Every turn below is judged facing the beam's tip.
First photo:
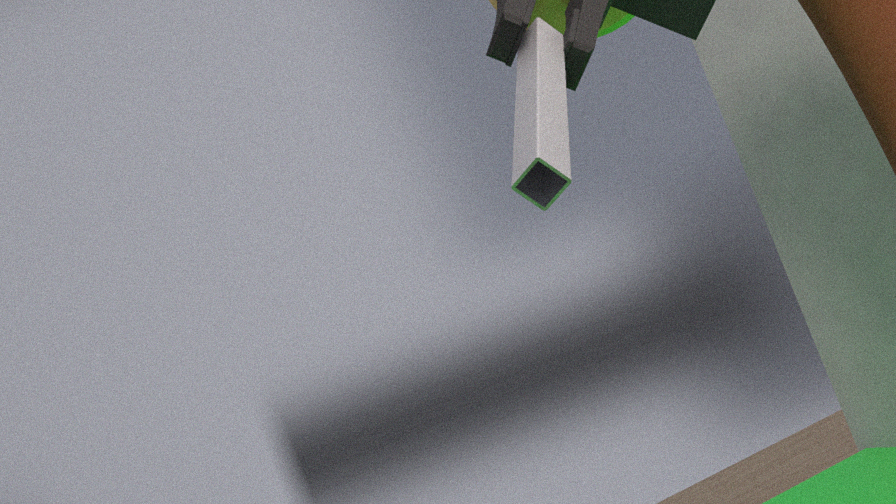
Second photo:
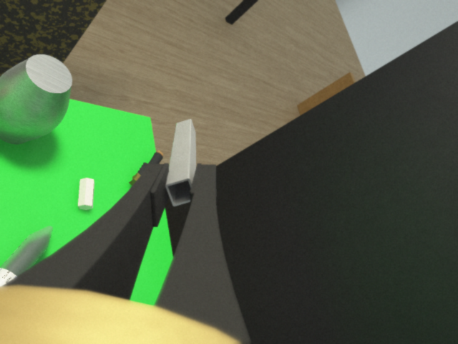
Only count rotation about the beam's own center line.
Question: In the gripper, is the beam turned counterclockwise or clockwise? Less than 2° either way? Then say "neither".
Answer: Clockwise

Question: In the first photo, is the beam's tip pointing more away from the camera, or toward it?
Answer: Toward

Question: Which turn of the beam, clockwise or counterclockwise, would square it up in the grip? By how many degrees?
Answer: Counterclockwise, 16°
